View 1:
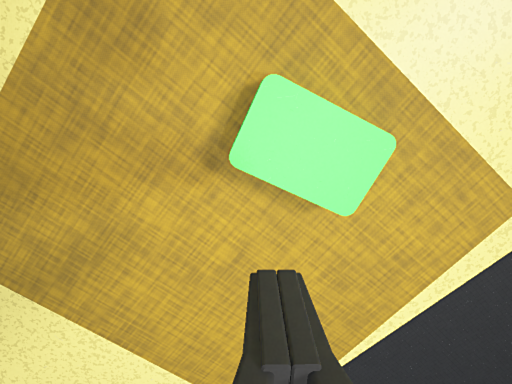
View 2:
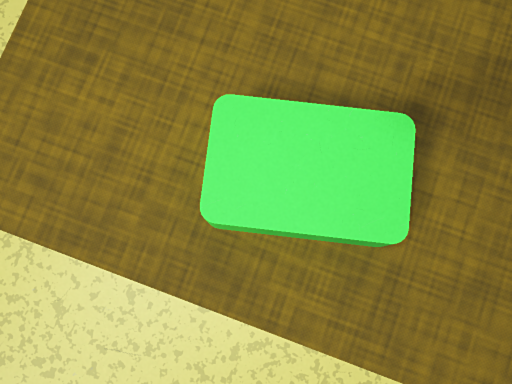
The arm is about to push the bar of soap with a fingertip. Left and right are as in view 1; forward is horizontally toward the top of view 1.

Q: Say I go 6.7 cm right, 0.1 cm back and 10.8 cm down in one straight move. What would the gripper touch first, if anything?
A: The bar of soap
